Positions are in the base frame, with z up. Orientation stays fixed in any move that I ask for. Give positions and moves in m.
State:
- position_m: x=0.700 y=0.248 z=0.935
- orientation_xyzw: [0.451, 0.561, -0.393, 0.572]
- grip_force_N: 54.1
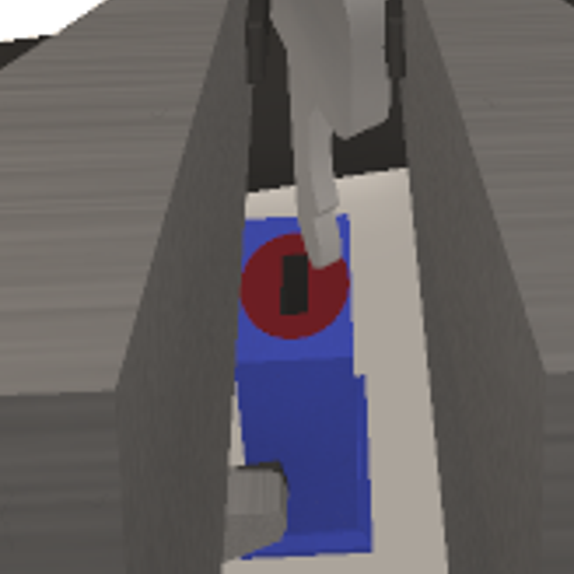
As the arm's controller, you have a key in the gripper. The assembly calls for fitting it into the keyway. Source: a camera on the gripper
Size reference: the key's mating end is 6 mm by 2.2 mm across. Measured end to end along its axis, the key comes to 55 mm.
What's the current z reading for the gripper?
0.935 m
